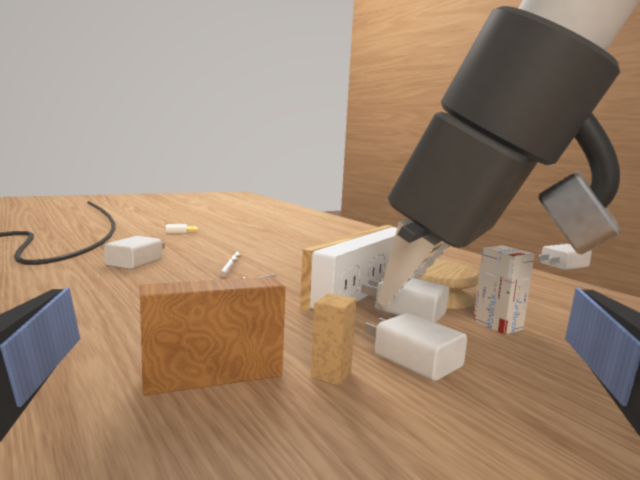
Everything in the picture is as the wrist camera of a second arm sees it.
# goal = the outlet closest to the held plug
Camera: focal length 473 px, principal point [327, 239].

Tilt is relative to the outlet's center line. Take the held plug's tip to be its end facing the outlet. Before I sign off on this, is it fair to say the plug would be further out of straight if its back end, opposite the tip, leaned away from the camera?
Yes
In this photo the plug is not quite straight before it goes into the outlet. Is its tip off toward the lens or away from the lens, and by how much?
Toward the lens, 3°
